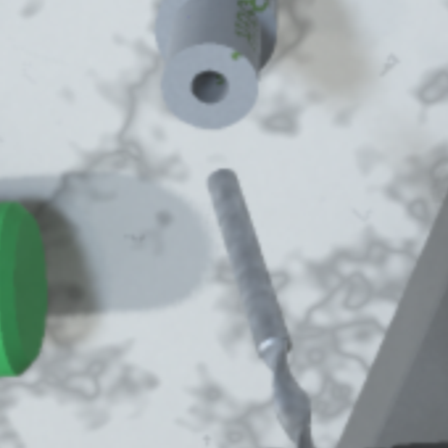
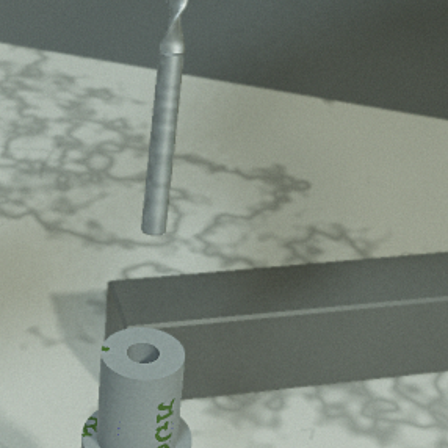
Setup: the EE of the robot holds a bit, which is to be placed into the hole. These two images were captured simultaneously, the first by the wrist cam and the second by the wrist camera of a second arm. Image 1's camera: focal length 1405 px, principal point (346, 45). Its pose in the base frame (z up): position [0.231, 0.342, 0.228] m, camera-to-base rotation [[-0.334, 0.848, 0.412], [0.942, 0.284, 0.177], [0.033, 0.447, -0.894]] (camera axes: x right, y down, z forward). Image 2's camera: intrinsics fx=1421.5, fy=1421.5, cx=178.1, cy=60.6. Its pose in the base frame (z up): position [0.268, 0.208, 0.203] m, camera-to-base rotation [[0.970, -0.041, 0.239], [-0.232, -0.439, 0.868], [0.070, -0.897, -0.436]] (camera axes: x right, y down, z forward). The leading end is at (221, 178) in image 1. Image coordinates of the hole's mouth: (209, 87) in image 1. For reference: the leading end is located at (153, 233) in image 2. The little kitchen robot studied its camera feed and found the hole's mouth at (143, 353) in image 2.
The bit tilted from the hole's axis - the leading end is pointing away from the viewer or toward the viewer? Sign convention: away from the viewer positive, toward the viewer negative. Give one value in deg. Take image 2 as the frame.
-19
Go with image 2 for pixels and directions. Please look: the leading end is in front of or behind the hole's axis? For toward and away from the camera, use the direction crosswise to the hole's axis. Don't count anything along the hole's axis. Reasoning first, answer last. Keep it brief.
Image 2: leading end at (153, 233), hole at (143, 353)
Image 1: leading end at (221, 178), hole at (209, 87)
Let g be the gap along the axis, d the offset away from image 2's camera, and s the offset to the right in image 2
s ≈ 0.2 mm
In image 2 it looks 15.3 mm out along the axis: 0.79 g + 0.61 d = 15.3
In image 1 it looks 2.2 mm across the axis (right is positive): 0.9 d - 0.44 s = 2.2
Solving: g = 17.4 mm, d = 2.5 mm
Answer: Behind
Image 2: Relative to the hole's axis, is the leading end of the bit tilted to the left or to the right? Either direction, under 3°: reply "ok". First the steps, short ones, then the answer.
Leading end at (153, 233)
20 mm back along its center line: (168, 82)
If it were straight, that would be at (163, 97)
The difference has a component of 4.5 px to the right
At about 7.91 px/mm, that's 4.5 / 7.91 = 0.6 mm
Its tail end leans asin(0.6 / 20) = 2° that way, so its leading end points to the left
Answer: ok
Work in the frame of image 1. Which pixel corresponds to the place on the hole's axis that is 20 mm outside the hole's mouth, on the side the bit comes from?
(199, 179)
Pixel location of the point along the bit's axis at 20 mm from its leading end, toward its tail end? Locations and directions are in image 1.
(265, 320)
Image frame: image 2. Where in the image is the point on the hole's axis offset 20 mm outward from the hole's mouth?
(152, 226)
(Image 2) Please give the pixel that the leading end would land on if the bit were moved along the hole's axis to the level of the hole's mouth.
(145, 341)
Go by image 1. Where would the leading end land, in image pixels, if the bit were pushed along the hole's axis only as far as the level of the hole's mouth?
(227, 98)
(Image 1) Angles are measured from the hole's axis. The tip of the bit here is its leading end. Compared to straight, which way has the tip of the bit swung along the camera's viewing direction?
Toward the camera
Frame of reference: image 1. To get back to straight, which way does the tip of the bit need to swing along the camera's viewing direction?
Away from the camera
